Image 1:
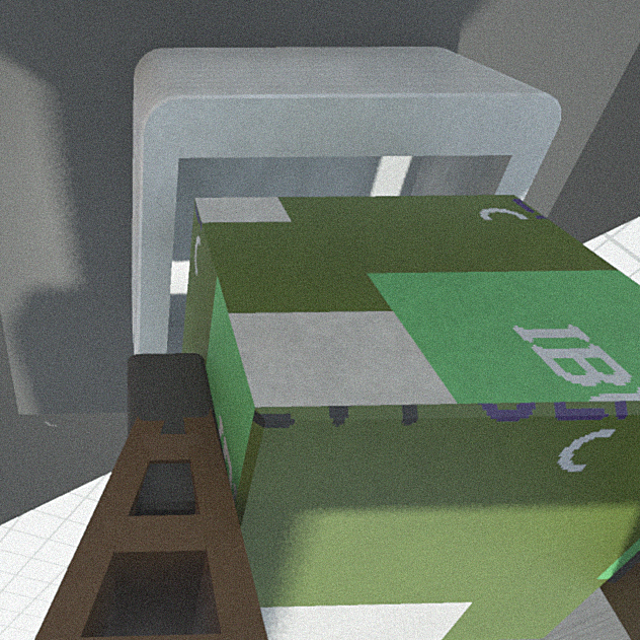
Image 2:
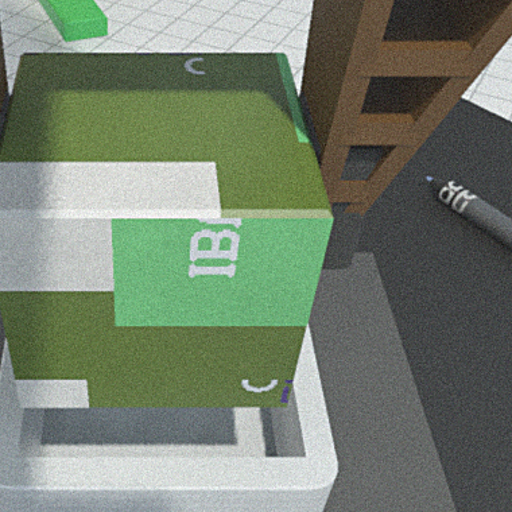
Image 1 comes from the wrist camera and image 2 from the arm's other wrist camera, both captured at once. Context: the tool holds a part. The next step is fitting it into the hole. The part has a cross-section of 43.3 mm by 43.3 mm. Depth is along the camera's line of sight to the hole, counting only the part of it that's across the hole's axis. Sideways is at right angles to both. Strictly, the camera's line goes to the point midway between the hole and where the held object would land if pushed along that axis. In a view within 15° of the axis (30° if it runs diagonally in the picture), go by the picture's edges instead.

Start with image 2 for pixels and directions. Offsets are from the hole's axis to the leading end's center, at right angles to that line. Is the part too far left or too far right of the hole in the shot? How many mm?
Left, 1.5 mm
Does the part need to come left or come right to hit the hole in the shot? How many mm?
Right, 1.5 mm
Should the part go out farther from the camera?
No
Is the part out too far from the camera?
Yes
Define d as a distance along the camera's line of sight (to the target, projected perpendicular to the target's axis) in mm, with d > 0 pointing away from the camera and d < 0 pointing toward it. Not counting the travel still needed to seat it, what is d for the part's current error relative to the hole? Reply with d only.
0.8
